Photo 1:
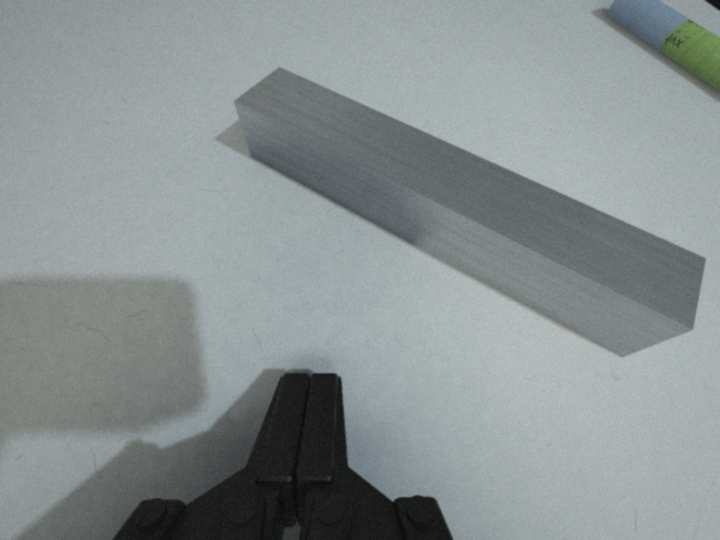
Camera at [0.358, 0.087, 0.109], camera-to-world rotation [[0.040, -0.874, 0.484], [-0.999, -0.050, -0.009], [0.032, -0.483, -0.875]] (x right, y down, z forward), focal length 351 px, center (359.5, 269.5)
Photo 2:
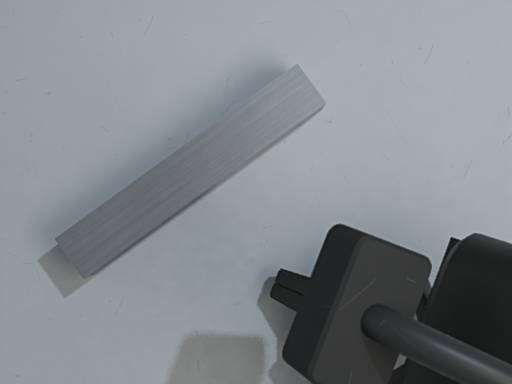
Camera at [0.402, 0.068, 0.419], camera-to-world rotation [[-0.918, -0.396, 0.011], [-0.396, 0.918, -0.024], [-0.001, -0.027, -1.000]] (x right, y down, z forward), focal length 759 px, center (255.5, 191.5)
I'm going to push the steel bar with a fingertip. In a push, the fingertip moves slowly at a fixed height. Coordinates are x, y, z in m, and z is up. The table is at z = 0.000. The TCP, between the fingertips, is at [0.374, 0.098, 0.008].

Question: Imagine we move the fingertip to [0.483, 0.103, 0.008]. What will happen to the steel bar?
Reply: It slides, and turns clockwise by about 20° (seen from above).

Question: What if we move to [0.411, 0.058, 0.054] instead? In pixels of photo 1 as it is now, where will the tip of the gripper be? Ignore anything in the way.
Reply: [502, 182]

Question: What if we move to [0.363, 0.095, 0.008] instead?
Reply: [320, 441]
